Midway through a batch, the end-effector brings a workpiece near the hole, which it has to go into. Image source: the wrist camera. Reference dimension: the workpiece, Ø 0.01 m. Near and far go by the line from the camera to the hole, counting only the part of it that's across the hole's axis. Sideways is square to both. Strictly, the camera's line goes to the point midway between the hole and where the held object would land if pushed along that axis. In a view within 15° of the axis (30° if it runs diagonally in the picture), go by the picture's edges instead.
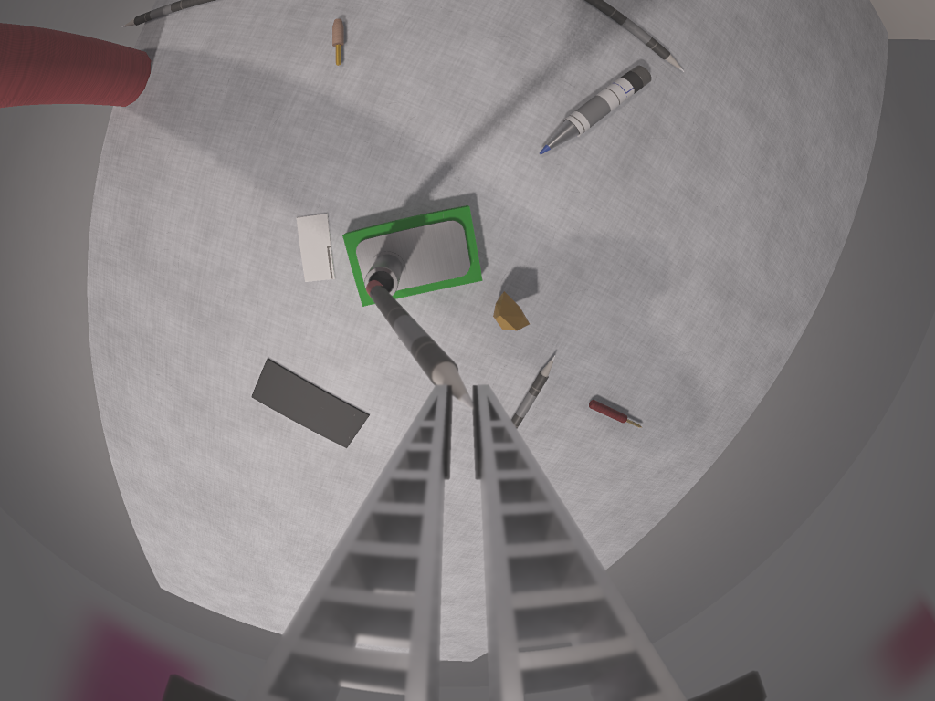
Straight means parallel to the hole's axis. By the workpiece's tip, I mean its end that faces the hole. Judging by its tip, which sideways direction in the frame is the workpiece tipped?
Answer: Left
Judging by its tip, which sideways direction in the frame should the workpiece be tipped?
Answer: Right
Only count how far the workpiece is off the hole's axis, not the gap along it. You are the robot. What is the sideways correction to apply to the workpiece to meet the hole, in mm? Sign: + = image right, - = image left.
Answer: +3.3 mm
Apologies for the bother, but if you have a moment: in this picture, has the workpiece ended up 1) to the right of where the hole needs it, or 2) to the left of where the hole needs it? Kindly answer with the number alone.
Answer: 2
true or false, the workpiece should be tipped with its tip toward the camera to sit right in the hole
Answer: true
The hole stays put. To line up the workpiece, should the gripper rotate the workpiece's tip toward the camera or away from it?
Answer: Rotate the tip 10.7° toward the camera.
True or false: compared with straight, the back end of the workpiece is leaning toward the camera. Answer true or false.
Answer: true
